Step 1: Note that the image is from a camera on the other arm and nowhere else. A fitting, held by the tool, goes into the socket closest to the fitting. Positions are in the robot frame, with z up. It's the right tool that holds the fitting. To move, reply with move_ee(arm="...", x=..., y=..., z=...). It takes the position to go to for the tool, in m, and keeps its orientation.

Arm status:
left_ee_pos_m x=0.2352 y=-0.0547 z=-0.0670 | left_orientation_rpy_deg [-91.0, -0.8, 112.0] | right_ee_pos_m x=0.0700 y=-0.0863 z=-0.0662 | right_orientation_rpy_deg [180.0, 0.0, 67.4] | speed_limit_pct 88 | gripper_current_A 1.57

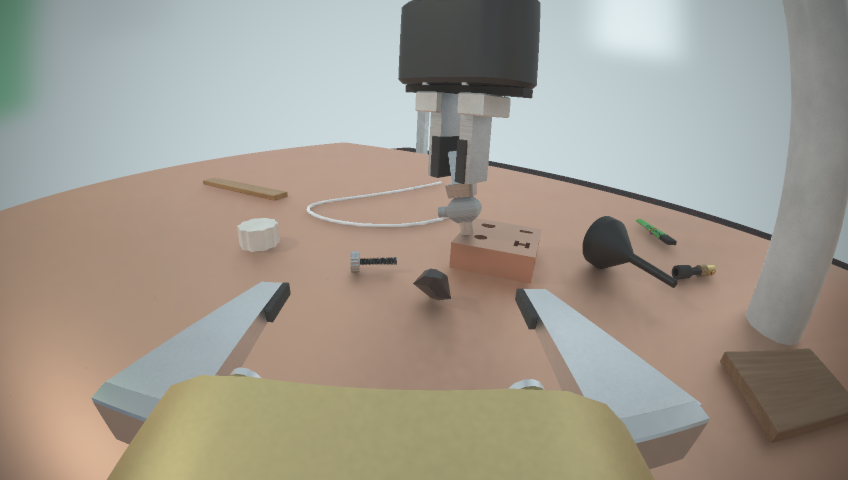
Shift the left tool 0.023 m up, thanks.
move_ee(arm="left", x=0.2352, y=-0.0547, z=-0.0440)
